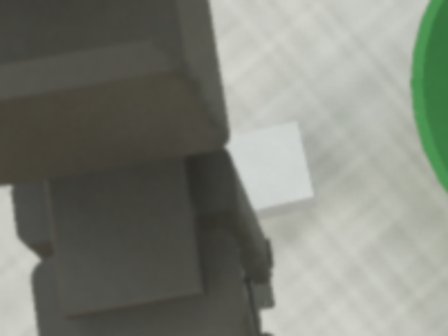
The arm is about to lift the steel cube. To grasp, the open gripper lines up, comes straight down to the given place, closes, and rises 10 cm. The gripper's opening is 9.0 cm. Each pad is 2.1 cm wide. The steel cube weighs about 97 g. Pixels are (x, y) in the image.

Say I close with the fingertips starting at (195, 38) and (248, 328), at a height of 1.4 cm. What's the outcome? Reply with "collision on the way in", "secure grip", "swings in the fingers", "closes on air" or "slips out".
secure grip
